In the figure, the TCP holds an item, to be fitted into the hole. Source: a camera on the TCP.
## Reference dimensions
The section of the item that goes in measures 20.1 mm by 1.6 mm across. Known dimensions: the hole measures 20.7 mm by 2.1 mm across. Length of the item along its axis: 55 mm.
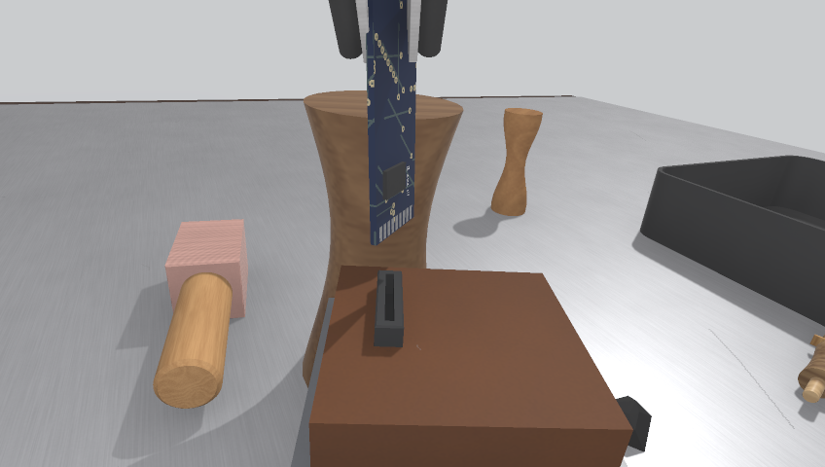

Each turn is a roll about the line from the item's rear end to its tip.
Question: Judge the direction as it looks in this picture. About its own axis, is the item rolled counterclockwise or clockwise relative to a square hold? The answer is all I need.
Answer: Clockwise
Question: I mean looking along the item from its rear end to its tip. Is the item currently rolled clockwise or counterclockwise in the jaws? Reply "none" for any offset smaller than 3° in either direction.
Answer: Clockwise
